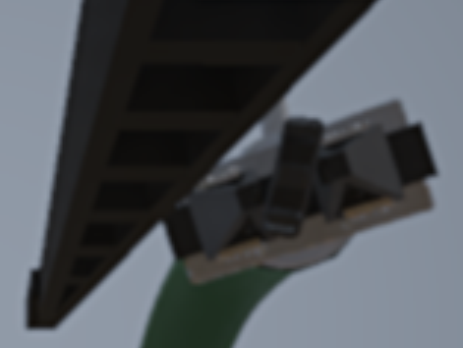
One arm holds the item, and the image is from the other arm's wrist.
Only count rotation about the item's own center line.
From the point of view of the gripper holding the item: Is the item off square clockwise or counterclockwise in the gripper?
counterclockwise
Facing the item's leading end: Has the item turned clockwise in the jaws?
yes
